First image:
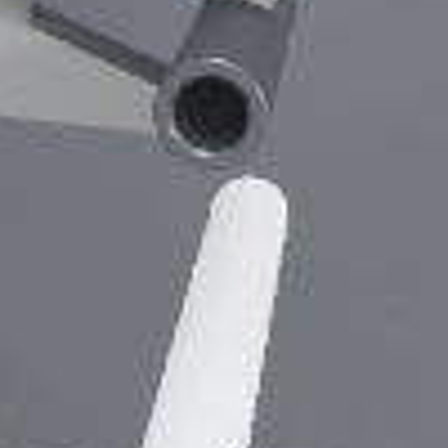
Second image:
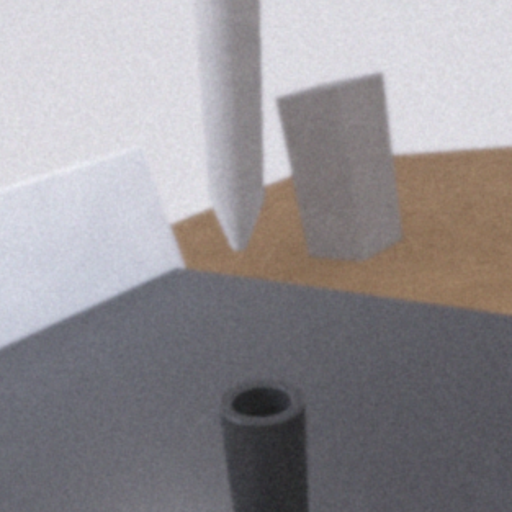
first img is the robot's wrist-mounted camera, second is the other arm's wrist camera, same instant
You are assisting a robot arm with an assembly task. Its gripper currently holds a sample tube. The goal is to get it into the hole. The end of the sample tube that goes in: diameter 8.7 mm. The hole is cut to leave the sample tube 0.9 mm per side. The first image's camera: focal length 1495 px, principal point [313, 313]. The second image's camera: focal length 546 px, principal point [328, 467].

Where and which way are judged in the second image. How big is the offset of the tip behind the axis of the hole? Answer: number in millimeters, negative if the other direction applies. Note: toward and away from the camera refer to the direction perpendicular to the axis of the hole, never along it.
8

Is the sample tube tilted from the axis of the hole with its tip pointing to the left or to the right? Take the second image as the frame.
left

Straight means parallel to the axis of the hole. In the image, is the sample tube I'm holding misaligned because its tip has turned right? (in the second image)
No

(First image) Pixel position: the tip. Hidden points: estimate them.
[256, 186]

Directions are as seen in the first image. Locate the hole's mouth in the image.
[210, 116]

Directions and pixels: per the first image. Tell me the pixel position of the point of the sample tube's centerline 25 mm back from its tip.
[235, 277]

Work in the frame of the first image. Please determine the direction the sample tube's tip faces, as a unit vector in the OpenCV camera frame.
[0.05, -0.46, 0.89]

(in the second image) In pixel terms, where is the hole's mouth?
[261, 399]

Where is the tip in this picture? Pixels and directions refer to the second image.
[239, 248]

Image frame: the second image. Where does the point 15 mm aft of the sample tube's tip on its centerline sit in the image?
[233, 142]

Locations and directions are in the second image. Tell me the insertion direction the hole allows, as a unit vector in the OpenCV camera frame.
[0.00, 0.78, 0.62]

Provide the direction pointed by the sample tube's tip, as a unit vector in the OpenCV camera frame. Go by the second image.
[-0.05, 0.80, 0.60]

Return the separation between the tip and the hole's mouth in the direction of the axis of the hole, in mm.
24

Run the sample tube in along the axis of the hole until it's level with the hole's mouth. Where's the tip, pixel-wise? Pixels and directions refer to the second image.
[252, 377]

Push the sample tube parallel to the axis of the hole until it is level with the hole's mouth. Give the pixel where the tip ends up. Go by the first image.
[271, 127]
